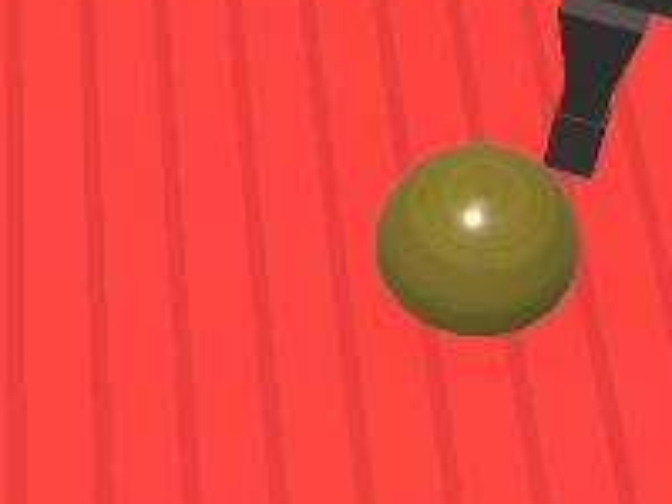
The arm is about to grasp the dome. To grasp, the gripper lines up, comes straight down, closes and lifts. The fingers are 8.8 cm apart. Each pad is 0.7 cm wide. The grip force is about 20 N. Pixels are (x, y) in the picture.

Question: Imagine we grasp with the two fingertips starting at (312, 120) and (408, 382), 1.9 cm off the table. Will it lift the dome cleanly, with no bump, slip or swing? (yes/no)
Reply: no
